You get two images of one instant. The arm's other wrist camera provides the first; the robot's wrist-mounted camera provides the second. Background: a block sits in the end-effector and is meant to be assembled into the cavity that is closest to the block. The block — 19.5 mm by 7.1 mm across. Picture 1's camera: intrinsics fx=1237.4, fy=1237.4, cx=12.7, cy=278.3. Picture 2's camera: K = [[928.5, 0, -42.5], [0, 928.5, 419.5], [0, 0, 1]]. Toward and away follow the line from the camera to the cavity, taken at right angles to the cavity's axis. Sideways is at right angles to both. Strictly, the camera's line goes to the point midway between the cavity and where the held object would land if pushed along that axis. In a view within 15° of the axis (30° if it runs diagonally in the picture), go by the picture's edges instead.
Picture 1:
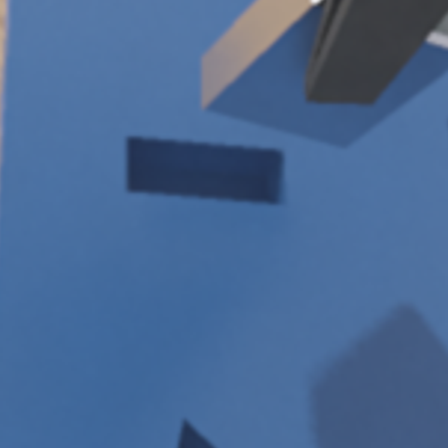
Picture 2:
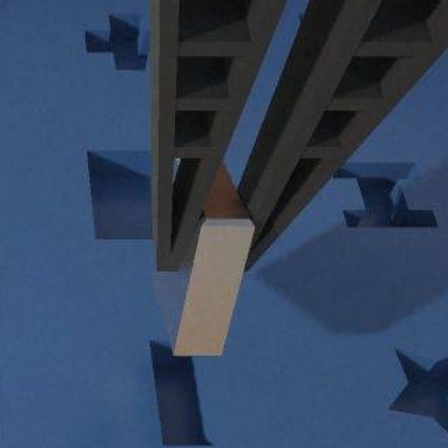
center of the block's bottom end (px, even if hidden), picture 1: (270, 106)
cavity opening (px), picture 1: (205, 170)
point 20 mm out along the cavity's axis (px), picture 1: (247, 81)
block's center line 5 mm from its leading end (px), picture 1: (295, 85)
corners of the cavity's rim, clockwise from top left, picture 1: (125, 135), (283, 149), (286, 205), (125, 191)
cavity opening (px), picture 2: (180, 391)
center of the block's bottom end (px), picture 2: (184, 320)
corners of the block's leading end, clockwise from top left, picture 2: (156, 287), (191, 287), (214, 356), (176, 356)
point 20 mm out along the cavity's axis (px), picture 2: (209, 317)
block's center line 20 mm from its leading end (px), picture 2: (209, 204)
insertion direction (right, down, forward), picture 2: [0.00, 0.52, 0.86]
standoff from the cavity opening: 13.1 mm
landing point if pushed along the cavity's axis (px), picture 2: (167, 367)
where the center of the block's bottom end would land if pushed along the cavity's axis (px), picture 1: (241, 162)

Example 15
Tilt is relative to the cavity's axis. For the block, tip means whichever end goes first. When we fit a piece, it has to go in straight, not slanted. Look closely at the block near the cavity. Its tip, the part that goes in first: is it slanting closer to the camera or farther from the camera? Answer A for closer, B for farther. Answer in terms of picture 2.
A

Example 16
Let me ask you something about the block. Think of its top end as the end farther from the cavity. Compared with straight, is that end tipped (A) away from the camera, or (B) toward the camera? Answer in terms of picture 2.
A

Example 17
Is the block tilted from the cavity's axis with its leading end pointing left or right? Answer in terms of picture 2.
right

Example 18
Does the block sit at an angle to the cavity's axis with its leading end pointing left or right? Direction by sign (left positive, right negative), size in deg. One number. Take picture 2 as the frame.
-6

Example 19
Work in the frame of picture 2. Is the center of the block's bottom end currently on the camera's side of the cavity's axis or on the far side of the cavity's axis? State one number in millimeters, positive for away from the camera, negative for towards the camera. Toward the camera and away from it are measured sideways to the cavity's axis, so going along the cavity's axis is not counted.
3.7

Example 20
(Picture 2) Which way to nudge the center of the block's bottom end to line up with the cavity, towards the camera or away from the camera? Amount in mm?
towards, 3.7 mm
